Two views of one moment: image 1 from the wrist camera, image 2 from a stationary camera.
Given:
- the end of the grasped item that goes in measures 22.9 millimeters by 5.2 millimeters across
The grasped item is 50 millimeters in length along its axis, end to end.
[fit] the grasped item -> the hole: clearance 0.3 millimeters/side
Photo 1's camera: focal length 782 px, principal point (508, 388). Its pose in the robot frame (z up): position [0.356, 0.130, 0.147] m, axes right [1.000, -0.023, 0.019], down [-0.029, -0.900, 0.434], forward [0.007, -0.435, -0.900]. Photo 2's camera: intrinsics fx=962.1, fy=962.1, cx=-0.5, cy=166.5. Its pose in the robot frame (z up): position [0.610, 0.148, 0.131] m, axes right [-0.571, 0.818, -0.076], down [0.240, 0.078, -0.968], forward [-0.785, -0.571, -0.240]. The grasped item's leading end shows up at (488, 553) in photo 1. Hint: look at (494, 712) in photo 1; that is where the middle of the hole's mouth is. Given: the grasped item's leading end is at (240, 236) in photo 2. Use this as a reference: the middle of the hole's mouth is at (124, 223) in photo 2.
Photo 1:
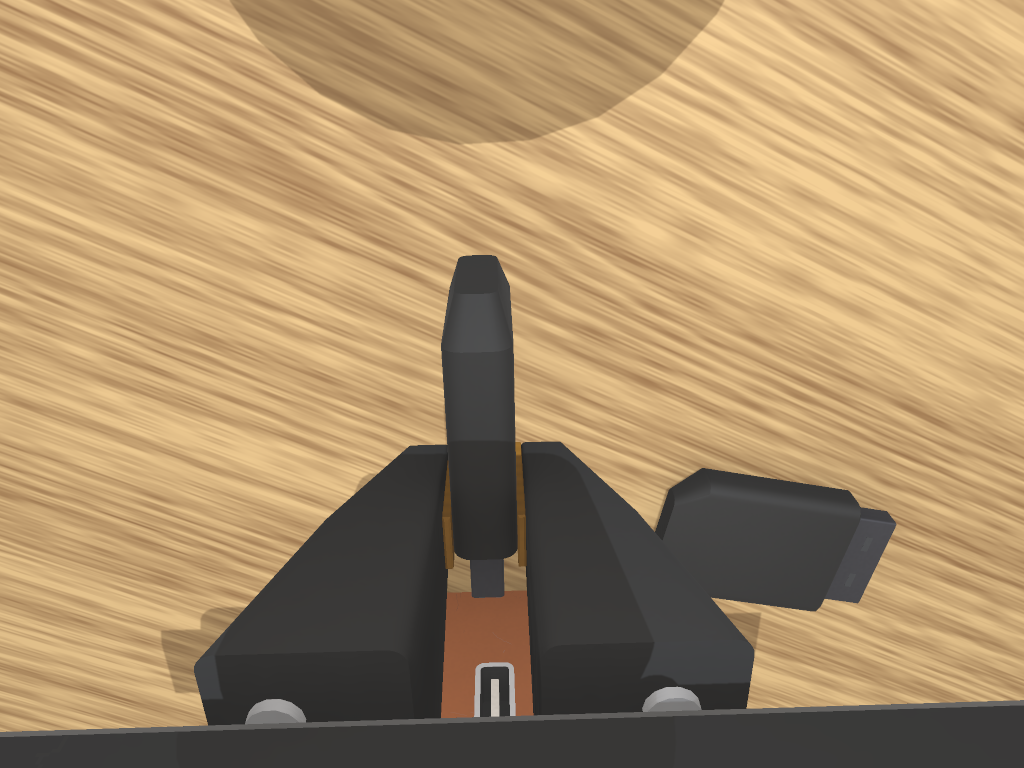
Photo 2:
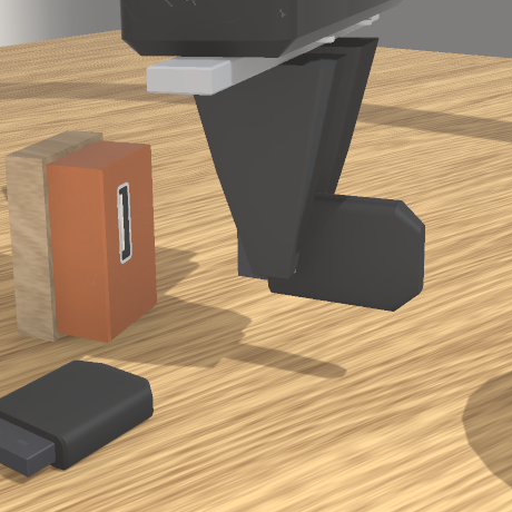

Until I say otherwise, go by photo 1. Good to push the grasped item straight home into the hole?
Yes. It's lined up and straight, so guide it straight in.
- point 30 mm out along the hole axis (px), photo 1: (489, 589)
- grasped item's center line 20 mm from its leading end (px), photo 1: (484, 452)
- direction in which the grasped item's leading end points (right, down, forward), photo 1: [0.02, 0.90, 0.44]
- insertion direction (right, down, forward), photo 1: [0.02, 0.90, 0.43]
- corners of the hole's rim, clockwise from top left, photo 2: (118, 189), (127, 184), (130, 255), (121, 261)
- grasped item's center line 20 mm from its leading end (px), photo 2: (308, 245)
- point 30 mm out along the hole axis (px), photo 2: (214, 234)
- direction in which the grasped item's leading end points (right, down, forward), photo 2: [-0.82, -0.08, 0.57]
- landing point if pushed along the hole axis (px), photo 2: (124, 222)
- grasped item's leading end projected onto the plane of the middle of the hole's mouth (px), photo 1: (495, 713)
